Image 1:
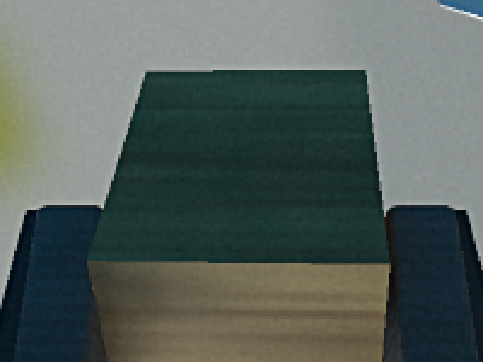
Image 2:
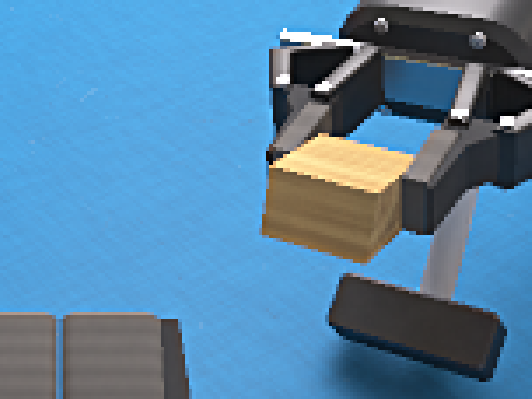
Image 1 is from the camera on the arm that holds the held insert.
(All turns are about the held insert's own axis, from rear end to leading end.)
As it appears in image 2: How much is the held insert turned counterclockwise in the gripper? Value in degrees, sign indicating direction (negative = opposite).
-2.3

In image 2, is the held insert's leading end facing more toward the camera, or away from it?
toward
